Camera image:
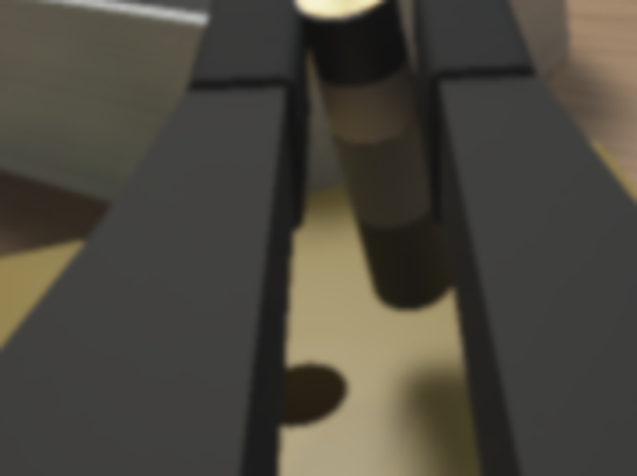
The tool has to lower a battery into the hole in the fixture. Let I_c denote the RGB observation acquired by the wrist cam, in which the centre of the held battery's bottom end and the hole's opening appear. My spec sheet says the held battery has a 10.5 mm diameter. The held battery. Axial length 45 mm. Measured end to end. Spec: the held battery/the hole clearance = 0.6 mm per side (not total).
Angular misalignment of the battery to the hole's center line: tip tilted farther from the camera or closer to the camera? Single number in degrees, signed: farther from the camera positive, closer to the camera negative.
+11
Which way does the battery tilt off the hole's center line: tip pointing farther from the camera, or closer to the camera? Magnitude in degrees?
Farther, 11°
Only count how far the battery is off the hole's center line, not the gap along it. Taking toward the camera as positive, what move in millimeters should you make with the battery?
5 mm
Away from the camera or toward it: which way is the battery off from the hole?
away
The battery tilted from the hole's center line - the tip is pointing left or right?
Right
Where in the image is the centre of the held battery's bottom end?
(413, 281)
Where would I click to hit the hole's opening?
(301, 394)
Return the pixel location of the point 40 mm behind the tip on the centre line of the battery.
(351, 19)
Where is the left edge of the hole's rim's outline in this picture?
(253, 403)
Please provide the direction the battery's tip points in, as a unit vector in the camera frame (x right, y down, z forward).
[0.18, 0.81, 0.56]
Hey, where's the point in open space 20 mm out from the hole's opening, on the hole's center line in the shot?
(273, 257)
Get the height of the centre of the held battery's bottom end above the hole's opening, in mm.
9 mm
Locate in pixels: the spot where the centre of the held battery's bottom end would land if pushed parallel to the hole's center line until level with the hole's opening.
(423, 343)
